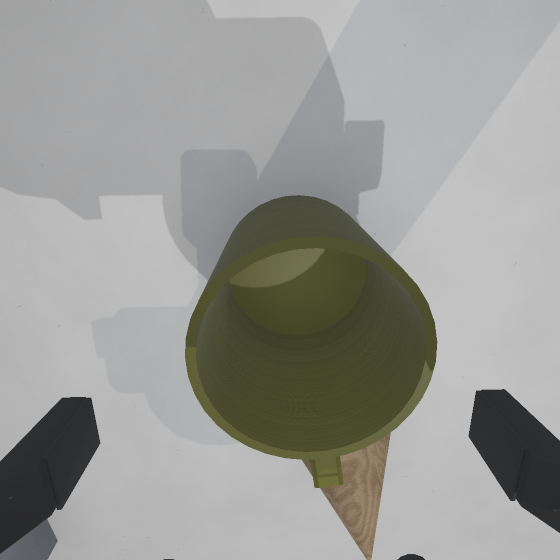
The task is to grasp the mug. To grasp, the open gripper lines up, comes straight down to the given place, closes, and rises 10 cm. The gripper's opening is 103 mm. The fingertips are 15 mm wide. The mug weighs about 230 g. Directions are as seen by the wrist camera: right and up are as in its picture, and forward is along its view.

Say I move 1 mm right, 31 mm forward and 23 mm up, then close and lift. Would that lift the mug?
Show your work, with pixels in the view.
Open fingertips: [138, 325] and [431, 320]
Their height above the table: 79 mm
Way in: clear.
The fingers overlap it by 15 mm from their tips.
Width at the pads: 80 mm
Once gripped, the pads press on it about 5° from head-on.
Weight: about 230 g
Center of mass: [302, 310], 13 mm horizontally from the middle of where it's gripped
The pads can hold that.
Answer: Yes
